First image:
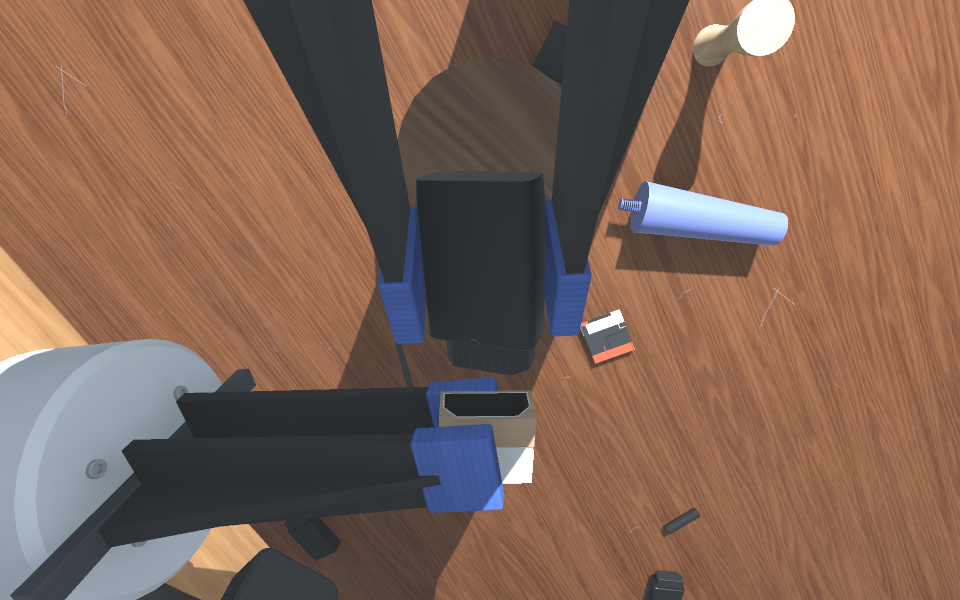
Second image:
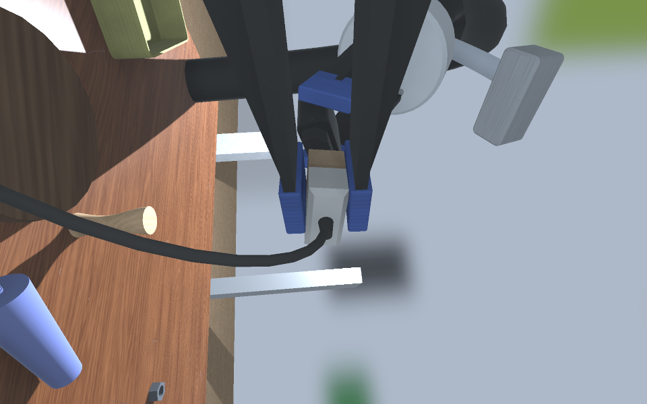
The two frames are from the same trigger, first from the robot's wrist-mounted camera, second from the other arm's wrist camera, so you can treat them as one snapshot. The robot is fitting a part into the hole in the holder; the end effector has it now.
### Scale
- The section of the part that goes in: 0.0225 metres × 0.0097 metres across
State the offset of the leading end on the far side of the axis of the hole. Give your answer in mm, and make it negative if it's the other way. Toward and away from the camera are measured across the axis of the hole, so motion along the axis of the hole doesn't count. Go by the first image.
-0.1
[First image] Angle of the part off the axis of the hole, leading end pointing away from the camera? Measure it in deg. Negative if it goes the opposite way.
0
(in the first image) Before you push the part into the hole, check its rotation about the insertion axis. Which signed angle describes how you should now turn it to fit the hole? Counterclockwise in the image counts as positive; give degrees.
+23°
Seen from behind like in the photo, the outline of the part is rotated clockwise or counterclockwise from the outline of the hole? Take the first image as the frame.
clockwise
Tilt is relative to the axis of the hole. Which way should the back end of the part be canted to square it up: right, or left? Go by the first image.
It should be canted right.
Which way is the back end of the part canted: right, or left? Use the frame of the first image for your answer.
It's canted left.
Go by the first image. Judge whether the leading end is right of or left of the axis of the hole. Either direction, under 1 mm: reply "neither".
neither
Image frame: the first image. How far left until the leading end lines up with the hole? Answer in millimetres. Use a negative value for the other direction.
0.2
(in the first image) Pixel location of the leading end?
[488, 361]
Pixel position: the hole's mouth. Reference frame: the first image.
[486, 404]
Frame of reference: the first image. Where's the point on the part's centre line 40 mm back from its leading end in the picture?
[481, 209]
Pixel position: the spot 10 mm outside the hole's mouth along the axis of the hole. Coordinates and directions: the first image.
[487, 373]
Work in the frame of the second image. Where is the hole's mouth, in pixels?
[323, 178]
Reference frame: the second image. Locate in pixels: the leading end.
[322, 159]
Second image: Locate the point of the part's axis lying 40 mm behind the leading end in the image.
[319, 112]
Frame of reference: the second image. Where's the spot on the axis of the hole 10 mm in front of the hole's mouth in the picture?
[322, 164]
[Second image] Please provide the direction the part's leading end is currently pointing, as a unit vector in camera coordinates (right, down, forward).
[0.04, 0.69, -0.72]
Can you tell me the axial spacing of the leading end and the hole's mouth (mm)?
13.5 mm
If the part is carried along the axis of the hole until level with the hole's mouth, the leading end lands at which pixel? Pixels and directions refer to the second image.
[323, 179]
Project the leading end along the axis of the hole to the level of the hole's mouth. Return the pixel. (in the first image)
[487, 404]
